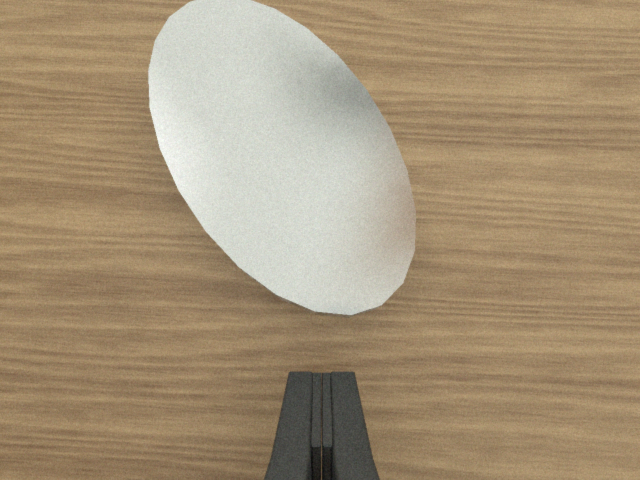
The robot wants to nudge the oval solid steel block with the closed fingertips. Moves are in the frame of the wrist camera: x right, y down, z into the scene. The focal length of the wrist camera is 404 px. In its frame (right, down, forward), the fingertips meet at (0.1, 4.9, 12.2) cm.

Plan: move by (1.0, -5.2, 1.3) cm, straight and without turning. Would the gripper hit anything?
Yes

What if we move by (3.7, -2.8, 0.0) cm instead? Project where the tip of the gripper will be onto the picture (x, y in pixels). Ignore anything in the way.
(442, 309)

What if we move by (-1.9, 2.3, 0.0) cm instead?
(260, 478)
